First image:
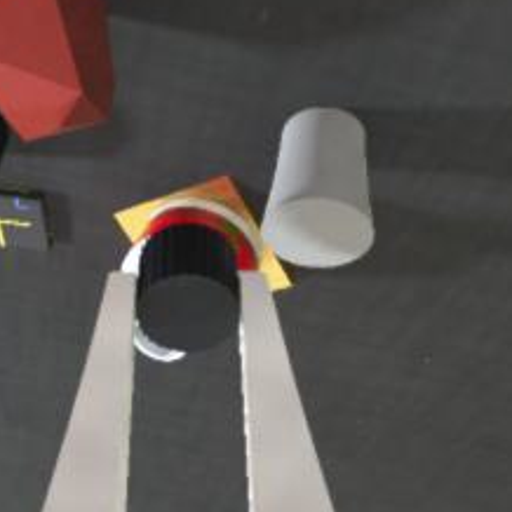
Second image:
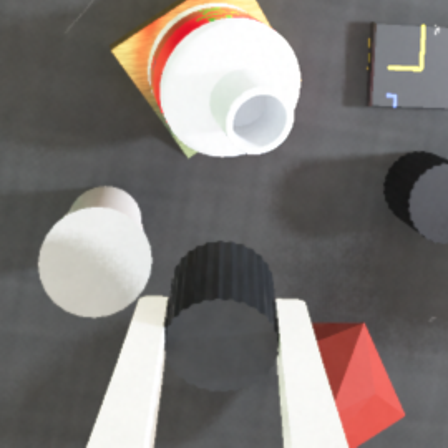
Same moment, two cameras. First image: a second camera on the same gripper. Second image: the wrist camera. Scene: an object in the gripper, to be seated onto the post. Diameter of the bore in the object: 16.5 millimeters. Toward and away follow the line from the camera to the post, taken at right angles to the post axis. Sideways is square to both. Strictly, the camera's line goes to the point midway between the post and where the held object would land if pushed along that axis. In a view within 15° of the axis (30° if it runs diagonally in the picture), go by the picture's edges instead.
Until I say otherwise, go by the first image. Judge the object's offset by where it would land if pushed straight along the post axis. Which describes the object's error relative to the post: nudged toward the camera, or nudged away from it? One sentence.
It's nudged toward the camera.
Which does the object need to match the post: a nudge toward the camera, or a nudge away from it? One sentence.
It needs a nudge away from the camera.
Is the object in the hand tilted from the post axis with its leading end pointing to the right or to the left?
left
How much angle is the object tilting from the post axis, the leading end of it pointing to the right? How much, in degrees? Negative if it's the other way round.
-16
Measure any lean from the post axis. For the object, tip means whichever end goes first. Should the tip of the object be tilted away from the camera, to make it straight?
No
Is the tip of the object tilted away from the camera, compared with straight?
Yes
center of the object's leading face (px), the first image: x=187, y=262
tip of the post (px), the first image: x=158, y=338
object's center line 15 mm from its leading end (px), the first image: x=187, y=306
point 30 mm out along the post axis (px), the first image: x=116, y=423
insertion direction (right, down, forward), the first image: [0.30, -0.64, 0.70]
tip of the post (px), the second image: x=260, y=121
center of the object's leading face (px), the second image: x=222, y=283
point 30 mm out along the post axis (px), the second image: x=319, y=189
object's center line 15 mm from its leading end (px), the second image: x=221, y=335
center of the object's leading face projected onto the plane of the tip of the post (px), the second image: x=213, y=263
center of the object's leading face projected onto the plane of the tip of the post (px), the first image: x=197, y=242
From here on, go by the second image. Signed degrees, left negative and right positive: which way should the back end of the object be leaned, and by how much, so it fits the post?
+16°
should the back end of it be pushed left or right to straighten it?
right
